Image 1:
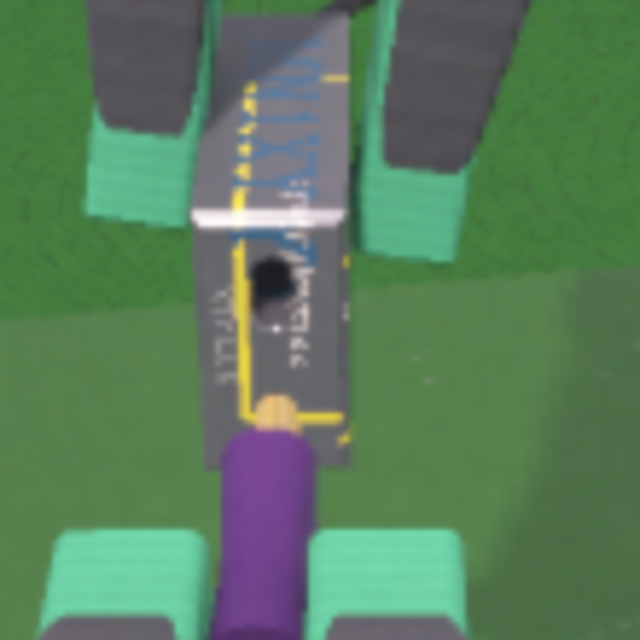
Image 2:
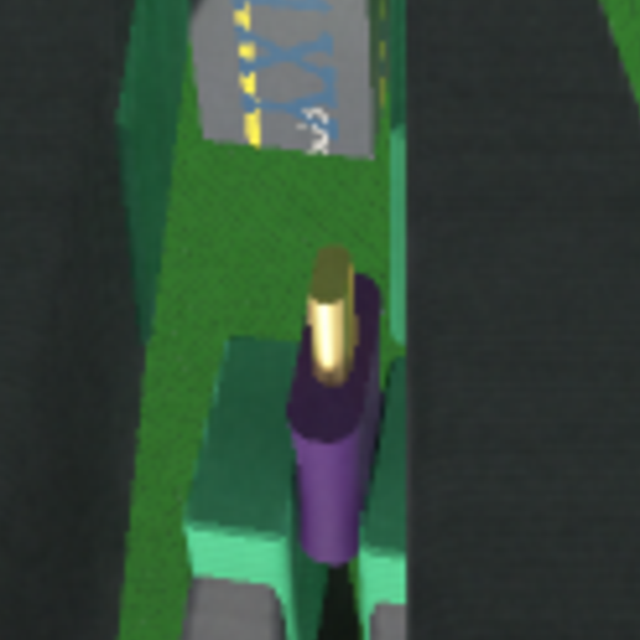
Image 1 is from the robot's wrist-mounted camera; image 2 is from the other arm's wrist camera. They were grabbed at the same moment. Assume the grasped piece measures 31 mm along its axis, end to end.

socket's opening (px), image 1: [273, 295]
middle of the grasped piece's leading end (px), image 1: [277, 428]
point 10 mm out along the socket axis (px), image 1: [268, 363]
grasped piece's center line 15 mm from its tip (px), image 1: [269, 558]
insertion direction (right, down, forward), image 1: [0.00, -0.55, 0.83]
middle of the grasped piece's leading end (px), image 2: [330, 274]
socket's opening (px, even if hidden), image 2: [309, 76]
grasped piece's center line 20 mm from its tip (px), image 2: [338, 408]
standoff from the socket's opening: 22 mm
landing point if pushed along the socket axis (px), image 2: [319, 102]
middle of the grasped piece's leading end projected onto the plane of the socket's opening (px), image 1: [286, 271]
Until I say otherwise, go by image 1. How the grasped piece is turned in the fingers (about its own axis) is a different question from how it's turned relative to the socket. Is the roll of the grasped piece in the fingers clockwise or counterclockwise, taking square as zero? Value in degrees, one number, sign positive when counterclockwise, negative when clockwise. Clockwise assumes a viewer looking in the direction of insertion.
0
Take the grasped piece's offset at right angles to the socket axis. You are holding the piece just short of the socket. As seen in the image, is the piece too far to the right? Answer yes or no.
Yes
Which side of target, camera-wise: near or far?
Near.
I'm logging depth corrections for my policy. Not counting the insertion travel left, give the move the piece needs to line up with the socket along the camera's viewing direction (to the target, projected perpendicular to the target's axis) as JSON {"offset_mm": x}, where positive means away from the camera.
{"offset_mm": 2}
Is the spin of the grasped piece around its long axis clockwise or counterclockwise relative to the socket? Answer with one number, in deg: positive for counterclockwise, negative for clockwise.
0
